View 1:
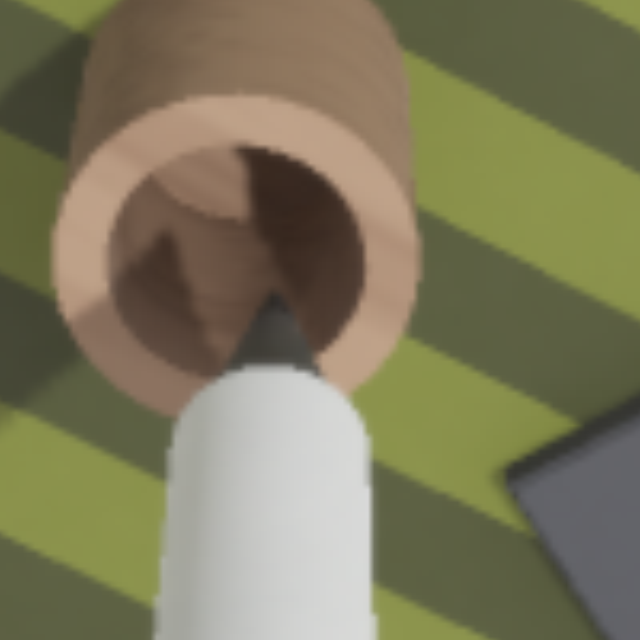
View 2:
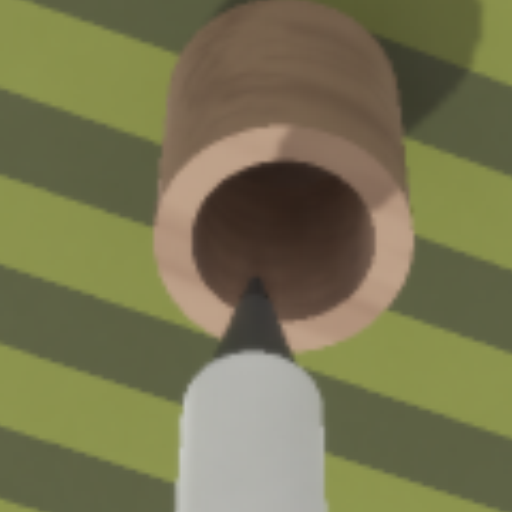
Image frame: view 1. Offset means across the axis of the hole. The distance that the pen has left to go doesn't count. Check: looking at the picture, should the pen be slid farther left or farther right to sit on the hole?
Farther left

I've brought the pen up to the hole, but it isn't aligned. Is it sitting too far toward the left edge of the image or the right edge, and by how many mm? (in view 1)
The right edge, 2.5 mm
